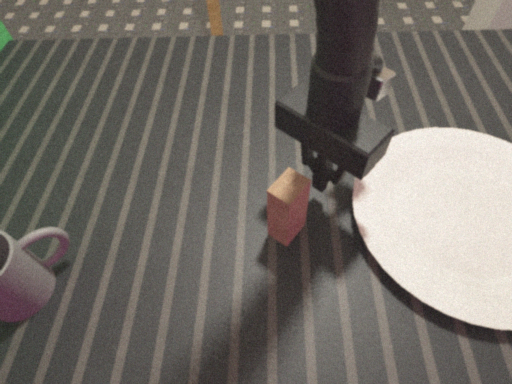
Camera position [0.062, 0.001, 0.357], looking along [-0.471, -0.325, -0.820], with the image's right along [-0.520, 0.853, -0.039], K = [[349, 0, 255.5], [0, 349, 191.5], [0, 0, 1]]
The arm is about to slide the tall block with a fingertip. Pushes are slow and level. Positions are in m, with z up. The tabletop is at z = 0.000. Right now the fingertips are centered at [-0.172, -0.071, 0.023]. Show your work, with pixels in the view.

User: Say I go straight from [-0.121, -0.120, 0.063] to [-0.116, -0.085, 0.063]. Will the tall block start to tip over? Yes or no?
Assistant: Center of mass: [287, 209]
Path: [259, 180] to [286, 197]
The push is 0.063 m up, and the edge of the base is 0.013 m past the center of mass.
Tipping takes table friction over about 0.2, and most tables have more.
Answer: Yes
